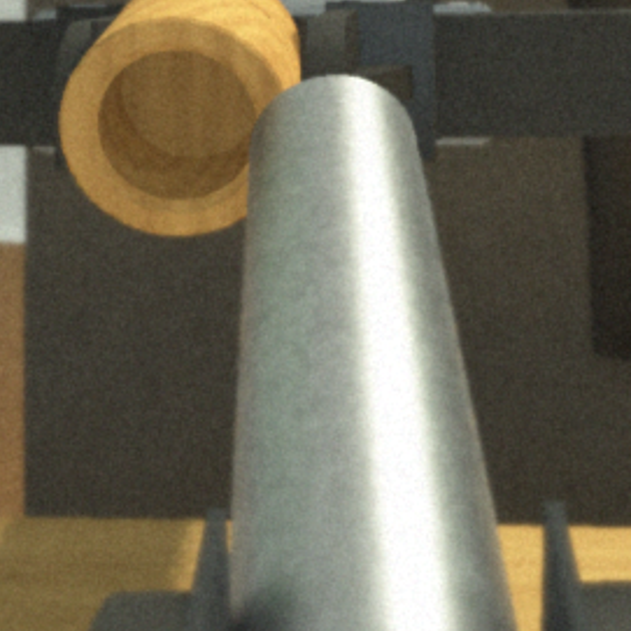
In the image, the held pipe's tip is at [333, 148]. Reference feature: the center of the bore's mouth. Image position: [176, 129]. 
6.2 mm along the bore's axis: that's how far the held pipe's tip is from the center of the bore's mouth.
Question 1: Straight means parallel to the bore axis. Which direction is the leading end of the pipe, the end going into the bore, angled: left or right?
left
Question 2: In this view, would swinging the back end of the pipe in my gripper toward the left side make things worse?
No
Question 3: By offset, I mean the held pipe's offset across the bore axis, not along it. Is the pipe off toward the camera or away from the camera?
toward the camera
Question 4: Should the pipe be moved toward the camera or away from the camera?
away from the camera
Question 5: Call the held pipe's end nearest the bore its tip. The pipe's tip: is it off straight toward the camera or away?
Toward, by 10°.
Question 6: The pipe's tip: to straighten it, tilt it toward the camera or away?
Away, by 10°.
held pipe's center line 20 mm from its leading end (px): [344, 287]
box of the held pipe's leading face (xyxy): [249, 75, 414, 216]
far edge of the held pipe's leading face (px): [312, 215]
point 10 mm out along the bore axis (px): [158, 168]
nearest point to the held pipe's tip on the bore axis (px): [165, 152]
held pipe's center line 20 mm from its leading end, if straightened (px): [328, 244]
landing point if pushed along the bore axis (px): [334, 125]
